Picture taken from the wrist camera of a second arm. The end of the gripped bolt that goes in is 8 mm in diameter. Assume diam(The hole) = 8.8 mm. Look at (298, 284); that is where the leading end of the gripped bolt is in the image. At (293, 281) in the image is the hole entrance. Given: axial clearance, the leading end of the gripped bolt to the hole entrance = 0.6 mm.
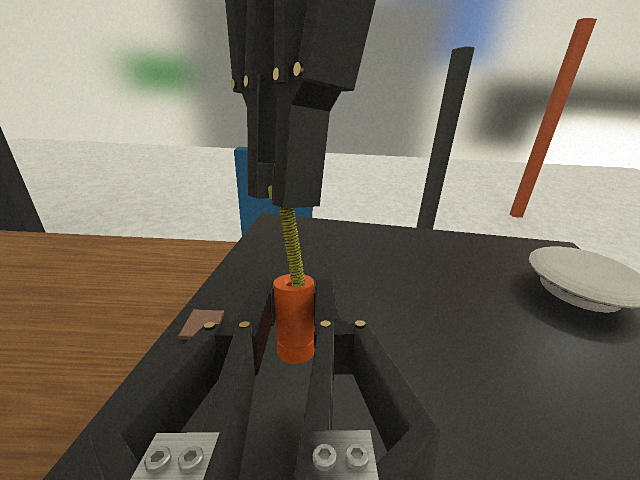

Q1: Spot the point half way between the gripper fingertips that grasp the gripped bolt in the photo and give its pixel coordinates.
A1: (282, 200)
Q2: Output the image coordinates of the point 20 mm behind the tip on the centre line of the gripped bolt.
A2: (293, 250)
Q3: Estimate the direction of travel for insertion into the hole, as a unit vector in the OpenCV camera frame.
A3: [0.00, 0.95, 0.31]
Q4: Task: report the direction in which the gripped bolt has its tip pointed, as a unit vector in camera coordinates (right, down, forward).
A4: [0.12, 0.94, 0.32]
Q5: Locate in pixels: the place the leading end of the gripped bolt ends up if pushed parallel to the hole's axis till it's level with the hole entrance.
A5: (298, 285)
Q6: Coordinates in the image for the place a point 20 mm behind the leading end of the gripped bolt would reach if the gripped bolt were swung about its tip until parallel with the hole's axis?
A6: (297, 250)
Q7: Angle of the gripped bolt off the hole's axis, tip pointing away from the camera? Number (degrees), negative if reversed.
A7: 1
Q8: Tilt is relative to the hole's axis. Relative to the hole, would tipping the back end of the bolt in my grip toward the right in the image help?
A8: Yes
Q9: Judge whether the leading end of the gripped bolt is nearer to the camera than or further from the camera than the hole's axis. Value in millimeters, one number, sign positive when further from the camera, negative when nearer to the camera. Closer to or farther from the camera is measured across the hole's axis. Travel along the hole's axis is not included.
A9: -4.7
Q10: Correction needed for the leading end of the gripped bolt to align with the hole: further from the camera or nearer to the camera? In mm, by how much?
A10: 4.7 mm further
